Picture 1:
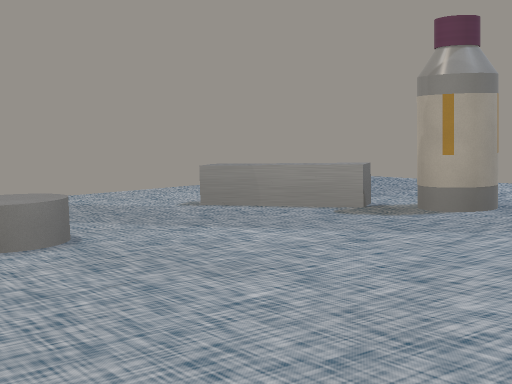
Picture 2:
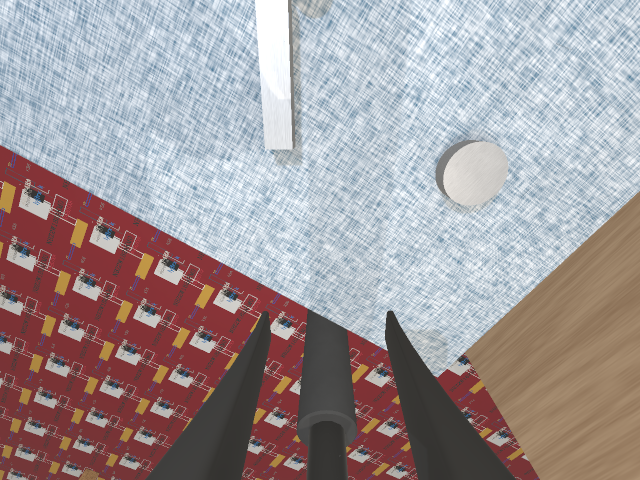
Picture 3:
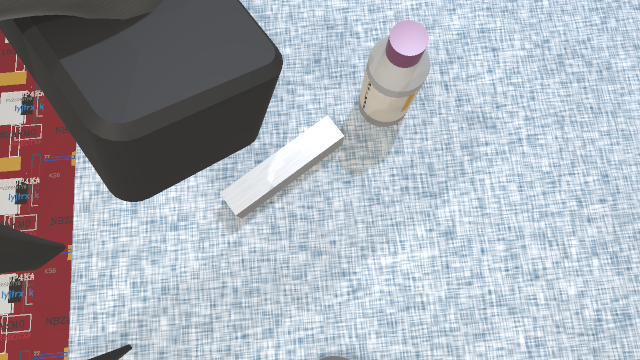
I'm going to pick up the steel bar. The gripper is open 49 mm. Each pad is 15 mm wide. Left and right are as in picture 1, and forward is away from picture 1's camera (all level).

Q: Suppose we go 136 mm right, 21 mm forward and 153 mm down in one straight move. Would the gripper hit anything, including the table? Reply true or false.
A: false
